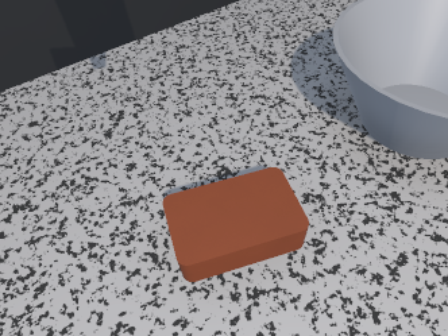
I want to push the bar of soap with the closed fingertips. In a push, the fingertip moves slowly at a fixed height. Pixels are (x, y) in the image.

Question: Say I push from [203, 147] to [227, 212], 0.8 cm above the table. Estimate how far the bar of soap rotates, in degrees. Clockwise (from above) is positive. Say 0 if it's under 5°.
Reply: 0
